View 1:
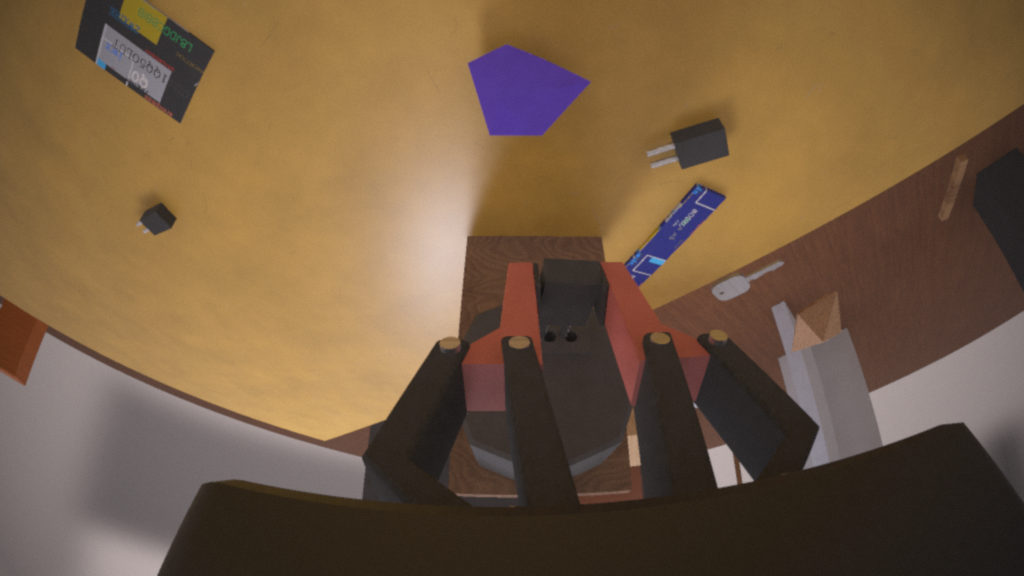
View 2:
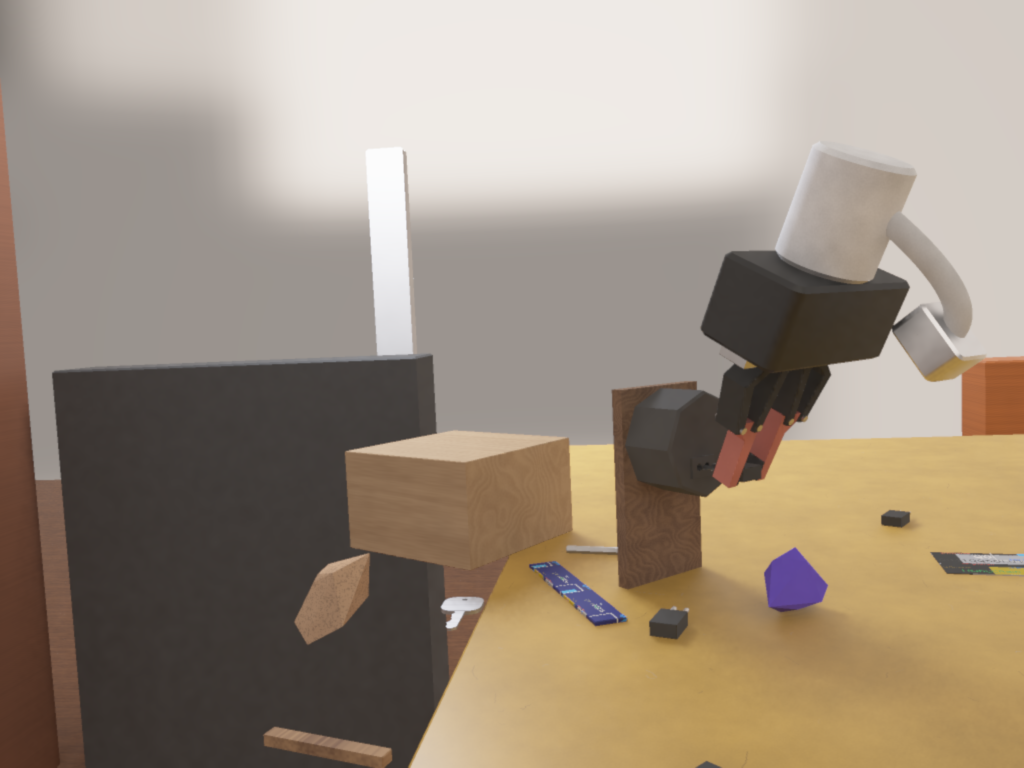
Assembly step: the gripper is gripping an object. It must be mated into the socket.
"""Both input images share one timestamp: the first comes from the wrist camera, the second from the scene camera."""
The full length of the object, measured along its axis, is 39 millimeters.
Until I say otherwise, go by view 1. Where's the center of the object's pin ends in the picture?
(552, 333)
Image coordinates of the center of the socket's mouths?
(560, 336)
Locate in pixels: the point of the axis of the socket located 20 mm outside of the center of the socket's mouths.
(565, 308)
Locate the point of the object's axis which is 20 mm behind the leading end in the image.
(562, 305)
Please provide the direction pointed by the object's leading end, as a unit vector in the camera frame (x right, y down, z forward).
[-0.09, 0.58, 0.81]
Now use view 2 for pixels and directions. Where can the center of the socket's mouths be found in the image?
(703, 466)
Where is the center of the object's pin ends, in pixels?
(708, 466)
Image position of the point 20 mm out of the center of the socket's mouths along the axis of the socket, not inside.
(727, 469)
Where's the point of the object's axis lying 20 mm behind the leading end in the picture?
(730, 470)
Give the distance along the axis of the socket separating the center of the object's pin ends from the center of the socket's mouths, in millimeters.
1.8
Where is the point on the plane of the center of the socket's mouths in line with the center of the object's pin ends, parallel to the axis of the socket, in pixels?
(706, 466)
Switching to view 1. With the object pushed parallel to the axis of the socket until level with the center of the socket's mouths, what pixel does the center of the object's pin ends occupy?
(551, 335)
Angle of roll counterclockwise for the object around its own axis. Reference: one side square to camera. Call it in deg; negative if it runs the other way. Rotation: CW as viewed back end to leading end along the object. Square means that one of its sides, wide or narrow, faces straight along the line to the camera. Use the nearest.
19.8
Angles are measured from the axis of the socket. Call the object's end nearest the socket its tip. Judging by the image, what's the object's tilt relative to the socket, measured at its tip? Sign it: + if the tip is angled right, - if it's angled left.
-5.1°
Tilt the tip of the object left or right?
Right
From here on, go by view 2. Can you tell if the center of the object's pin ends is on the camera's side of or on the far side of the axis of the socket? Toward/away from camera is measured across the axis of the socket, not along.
Far side
